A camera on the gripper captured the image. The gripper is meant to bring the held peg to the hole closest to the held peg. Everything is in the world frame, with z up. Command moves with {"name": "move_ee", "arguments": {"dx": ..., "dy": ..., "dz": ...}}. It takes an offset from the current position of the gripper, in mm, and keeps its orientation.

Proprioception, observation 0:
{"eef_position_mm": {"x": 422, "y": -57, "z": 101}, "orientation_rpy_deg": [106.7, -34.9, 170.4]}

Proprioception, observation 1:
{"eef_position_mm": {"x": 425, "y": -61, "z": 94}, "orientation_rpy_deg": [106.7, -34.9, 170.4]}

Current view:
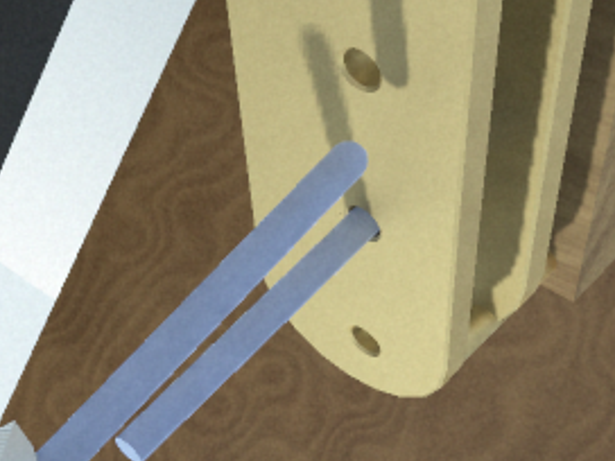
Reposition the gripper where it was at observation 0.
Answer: {"name": "move_ee", "arguments": {"dx": -3, "dy": 4, "dz": 7}}
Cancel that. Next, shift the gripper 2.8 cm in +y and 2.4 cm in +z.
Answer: {"name": "move_ee", "arguments": {"dx": 0, "dy": 28, "dz": 24}}
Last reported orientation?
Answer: [106.7, -34.9, 170.4]
